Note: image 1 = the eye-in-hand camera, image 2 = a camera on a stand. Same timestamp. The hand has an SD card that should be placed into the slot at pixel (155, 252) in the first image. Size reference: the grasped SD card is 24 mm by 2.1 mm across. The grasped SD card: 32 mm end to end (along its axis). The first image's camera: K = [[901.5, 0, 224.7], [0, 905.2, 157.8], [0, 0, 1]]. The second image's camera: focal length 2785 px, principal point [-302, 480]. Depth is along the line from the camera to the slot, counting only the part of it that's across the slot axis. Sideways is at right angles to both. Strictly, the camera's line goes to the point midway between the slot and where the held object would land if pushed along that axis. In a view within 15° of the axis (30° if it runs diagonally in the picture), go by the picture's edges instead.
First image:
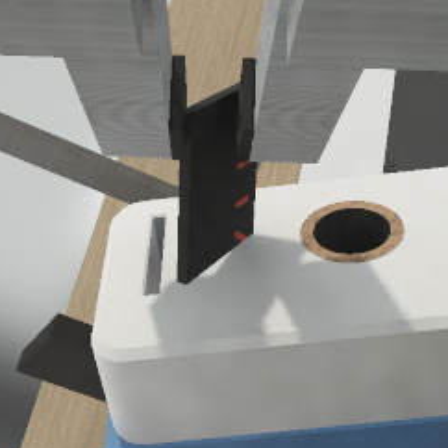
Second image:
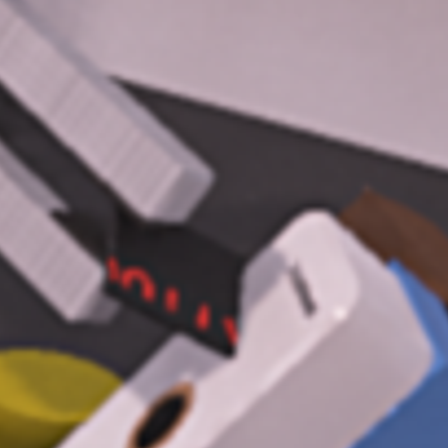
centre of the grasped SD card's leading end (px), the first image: [217, 256]
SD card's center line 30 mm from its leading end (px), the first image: [223, 103]
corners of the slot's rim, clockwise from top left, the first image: [152, 216], [165, 214], [159, 292], [143, 293]
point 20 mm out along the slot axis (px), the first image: [137, 165]
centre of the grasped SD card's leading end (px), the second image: [238, 309]
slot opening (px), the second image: [300, 289]
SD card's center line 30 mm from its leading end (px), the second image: [118, 244]
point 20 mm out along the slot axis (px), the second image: [228, 225]
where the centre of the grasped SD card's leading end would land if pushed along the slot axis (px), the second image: [248, 318]
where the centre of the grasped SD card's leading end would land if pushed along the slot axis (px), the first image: [219, 268]

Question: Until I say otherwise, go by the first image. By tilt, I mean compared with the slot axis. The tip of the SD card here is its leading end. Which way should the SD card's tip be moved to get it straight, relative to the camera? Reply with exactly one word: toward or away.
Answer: away

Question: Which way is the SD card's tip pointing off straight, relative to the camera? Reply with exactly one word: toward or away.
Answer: toward

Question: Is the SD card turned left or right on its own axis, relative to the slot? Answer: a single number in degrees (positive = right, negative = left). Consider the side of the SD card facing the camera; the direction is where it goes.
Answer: -30.7

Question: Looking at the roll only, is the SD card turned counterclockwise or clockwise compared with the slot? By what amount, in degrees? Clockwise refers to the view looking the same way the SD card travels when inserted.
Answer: clockwise, 30.7 deg

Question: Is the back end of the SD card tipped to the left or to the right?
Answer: right

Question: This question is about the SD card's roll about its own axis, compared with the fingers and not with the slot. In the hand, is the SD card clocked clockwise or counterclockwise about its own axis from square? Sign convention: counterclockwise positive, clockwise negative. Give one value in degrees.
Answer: -30.7

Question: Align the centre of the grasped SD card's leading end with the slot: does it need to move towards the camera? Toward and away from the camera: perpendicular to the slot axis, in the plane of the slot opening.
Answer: no

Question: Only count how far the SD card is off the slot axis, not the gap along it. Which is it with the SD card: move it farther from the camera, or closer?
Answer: Move it farther from the camera, 9 mm.

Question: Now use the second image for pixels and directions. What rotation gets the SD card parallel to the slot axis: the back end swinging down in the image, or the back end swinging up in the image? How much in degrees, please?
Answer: up, 11.1 deg

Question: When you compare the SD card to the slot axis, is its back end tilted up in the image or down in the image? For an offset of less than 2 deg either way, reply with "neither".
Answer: down

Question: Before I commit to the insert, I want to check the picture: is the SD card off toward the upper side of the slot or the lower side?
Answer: It's off toward the lower side in the picture.
